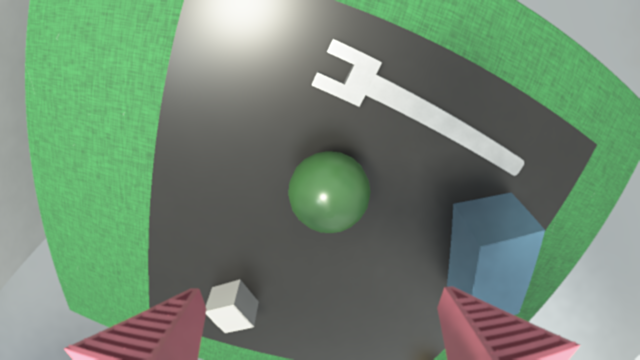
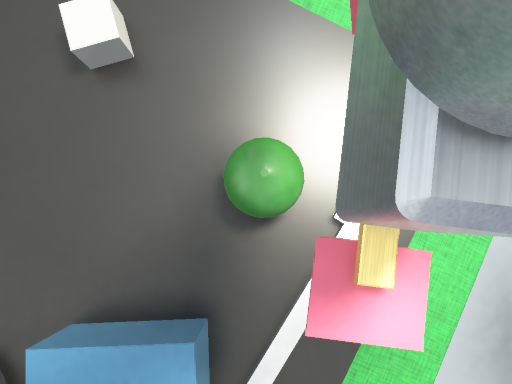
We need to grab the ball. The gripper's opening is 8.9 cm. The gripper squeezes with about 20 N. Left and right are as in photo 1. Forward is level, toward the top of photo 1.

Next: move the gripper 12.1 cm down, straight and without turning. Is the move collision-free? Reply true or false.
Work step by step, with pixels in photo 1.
Path of the gripper's tip: (322, 304) to (321, 162)
Height above the table: 17.7 cm to 5.6 cm
Nothing is in the way.
Answer: true

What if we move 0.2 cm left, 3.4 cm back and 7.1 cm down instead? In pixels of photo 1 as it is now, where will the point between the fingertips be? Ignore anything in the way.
(318, 249)

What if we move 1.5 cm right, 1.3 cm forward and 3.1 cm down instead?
(358, 224)

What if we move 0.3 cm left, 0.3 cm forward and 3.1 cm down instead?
(313, 245)

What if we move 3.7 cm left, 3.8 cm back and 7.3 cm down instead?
(259, 252)

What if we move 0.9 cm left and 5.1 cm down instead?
(303, 222)

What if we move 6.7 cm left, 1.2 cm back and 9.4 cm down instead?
(216, 198)

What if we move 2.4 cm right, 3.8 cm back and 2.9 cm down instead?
(368, 308)
